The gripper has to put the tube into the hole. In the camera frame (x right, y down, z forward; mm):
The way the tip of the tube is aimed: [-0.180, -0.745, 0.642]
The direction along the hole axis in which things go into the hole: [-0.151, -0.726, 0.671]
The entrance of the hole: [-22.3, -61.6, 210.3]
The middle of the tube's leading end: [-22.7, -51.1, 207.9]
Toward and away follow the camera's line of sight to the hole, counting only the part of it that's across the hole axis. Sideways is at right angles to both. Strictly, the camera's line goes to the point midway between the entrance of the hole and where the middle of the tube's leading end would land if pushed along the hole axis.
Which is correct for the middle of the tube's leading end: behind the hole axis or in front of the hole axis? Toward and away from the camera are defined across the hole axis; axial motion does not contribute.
Behind
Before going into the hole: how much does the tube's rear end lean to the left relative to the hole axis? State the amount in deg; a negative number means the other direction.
-2
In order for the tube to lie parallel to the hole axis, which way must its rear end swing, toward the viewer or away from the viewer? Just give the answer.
Toward
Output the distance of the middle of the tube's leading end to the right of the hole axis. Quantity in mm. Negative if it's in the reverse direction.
-2.1
